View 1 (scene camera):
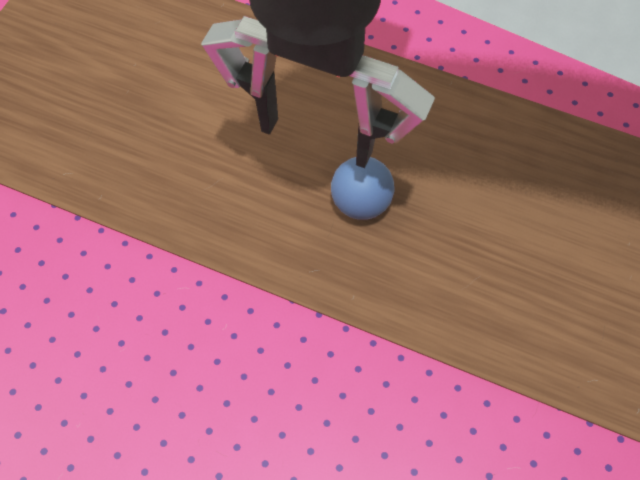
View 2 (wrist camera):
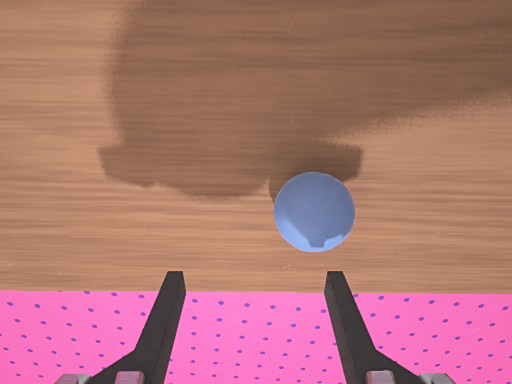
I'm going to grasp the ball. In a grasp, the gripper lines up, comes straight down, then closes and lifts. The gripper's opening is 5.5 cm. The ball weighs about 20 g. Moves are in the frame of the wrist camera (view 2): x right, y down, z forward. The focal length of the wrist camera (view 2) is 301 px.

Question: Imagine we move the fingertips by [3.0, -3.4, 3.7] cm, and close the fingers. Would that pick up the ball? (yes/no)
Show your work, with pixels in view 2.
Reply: Open fingertips: [259, 195] and [366, 195]
Their height above the table: 1.3 cm
Way in: clear.
The fingers overlap it by 2.7 cm from their tips.
Width at the pads: 3.9 cm
Once gripped, the pads press on it head-on.
Weight: about 20 g
Center of mass: [313, 211], 0.6 cm horizontally from the middle of where it's gripped
The pads can hold that.
Answer: yes
